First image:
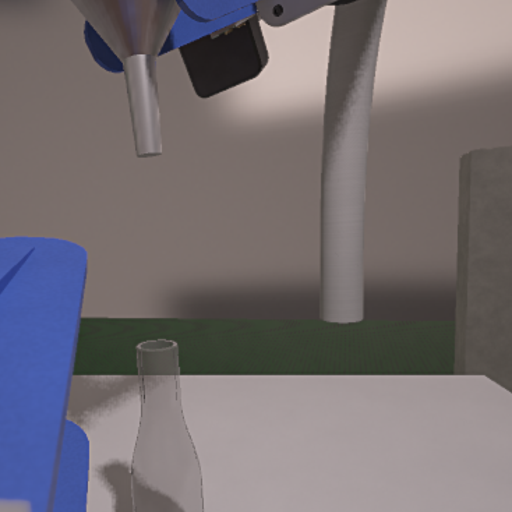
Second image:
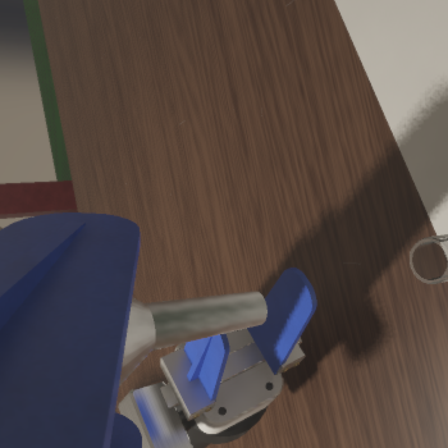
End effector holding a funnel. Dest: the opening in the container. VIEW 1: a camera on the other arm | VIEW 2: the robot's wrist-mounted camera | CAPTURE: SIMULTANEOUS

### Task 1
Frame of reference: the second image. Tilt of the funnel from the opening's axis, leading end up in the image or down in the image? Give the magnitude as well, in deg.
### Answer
2° down
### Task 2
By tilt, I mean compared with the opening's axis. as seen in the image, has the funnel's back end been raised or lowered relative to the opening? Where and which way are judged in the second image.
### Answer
it's been raised.
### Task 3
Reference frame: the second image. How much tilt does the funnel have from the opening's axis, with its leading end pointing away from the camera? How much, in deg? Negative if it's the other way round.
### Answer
-1
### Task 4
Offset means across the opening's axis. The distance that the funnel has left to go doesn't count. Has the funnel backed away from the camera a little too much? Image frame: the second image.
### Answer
Yes
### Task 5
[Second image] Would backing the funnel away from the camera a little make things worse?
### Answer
Yes
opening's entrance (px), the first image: (156, 344)
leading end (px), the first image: (149, 155)
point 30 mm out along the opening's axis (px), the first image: (150, 264)
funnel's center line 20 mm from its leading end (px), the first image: (142, 94)
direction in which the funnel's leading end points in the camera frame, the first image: [0.11, 0.98, 0.15]
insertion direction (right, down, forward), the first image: [0.07, 0.99, 0.14]
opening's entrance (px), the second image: (429, 261)
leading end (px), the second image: (257, 307)
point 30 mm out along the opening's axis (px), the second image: (364, 273)
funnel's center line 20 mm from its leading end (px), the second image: (188, 319)
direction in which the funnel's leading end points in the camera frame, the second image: [0.89, -0.12, 0.45]
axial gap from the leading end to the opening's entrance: 68.2 mm
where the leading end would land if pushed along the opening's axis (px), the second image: (425, 272)
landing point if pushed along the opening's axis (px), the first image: (162, 346)
